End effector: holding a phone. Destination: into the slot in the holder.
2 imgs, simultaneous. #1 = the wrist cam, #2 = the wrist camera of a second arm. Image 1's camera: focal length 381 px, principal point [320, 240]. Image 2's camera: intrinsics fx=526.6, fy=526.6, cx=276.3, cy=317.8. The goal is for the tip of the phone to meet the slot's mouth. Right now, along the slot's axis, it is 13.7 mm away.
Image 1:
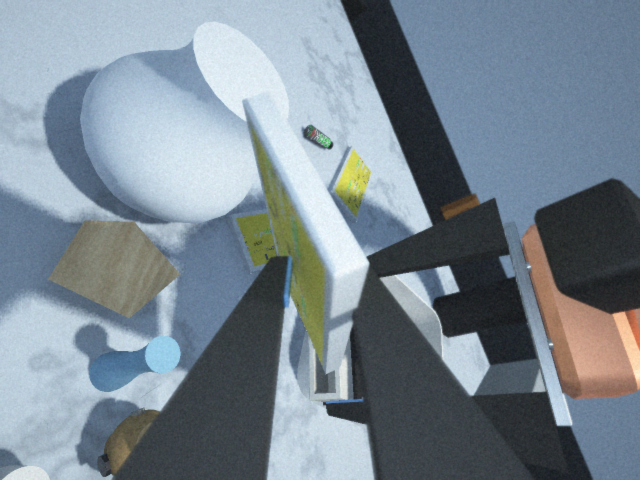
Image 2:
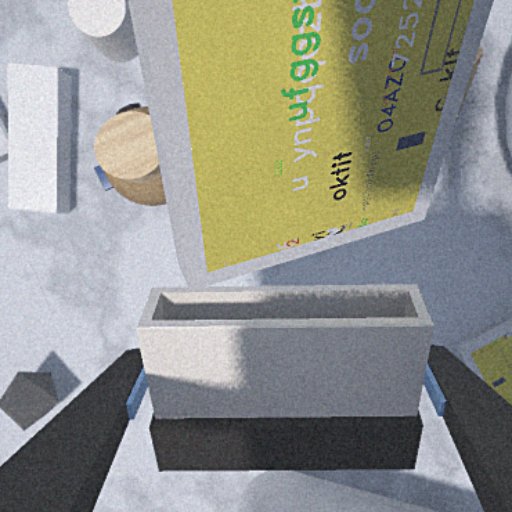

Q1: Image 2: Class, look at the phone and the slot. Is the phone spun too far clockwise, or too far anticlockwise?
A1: anticlockwise
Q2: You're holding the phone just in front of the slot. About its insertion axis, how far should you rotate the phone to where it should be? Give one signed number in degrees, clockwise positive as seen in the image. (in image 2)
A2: +24°
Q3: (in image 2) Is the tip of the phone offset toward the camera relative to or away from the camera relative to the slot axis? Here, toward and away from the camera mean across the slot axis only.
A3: Away
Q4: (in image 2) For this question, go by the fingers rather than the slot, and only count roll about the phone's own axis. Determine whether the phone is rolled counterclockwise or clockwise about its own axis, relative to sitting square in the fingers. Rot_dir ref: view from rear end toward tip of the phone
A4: Counterclockwise
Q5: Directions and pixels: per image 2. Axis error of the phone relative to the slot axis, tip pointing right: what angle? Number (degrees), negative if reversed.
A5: -2
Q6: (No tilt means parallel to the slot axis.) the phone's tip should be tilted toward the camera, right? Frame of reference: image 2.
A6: yes
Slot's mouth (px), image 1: [323, 334]
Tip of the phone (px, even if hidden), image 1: [309, 320]
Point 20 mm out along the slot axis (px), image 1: [311, 327]
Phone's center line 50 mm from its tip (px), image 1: [307, 286]
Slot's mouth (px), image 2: [284, 304]
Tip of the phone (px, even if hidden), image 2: [306, 244]
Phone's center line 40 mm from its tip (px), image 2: [321, 65]
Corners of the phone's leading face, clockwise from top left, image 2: [185, 270], [403, 206], [416, 221], [194, 289]
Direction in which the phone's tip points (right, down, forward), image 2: [-0.02, 0.61, 0.79]
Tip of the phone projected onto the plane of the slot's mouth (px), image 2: [305, 296]
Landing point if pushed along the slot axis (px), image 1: [317, 326]
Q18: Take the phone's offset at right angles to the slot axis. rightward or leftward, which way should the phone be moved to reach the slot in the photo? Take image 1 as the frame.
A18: rightward
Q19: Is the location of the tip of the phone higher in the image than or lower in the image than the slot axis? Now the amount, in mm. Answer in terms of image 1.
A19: Higher, 5 mm
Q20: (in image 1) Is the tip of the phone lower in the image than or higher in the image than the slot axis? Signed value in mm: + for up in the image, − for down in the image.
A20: 5
